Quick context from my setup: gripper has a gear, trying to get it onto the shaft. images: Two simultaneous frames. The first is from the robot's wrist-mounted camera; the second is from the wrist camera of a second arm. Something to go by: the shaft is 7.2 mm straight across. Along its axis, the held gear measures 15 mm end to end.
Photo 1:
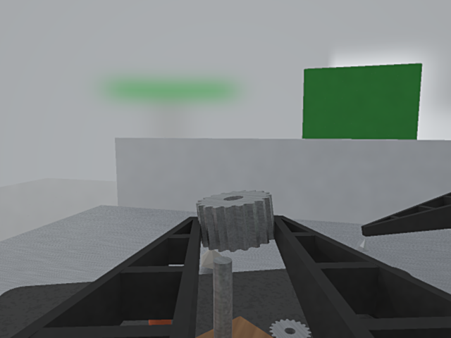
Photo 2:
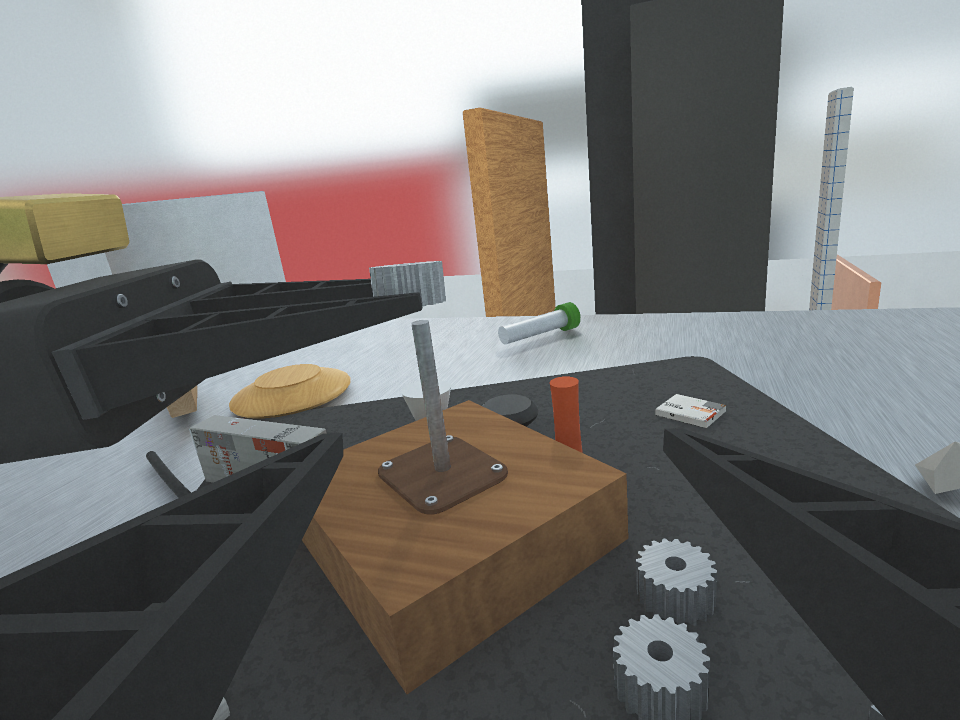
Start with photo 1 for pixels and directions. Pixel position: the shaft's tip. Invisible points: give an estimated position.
[222, 260]
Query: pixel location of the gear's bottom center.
[238, 238]
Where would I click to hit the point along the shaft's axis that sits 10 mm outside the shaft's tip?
[222, 234]
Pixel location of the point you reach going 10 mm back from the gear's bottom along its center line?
[235, 212]
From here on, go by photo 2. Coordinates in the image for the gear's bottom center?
[410, 304]
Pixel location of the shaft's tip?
[420, 322]
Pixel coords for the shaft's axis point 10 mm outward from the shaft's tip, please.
[416, 298]
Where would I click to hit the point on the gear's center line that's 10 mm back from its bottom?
[407, 278]
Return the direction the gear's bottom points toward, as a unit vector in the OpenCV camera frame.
[0.09, 0.97, 0.21]
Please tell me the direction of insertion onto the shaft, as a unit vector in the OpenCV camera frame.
[0.11, 0.94, 0.32]
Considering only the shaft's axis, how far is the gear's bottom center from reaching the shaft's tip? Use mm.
9.1 mm
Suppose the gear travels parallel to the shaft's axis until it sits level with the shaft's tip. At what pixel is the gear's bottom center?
[414, 326]
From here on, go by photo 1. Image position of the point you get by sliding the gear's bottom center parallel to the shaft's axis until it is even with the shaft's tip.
[238, 261]
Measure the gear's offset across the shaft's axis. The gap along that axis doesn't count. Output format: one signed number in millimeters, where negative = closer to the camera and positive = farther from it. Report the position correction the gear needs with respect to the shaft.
1.2
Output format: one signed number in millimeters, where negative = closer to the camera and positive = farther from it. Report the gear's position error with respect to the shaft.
-1.2
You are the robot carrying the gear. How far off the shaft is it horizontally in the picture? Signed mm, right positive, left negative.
+6.0 mm
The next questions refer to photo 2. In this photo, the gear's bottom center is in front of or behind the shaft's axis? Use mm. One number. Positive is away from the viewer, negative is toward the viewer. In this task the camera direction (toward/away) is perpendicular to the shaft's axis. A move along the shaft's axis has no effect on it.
-5.6
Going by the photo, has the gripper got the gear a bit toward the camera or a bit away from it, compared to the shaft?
A bit toward the camera, 5.6 mm.
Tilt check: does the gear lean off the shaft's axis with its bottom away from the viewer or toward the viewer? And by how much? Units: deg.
Toward, 7°
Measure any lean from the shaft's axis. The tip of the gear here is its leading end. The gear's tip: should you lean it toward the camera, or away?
away
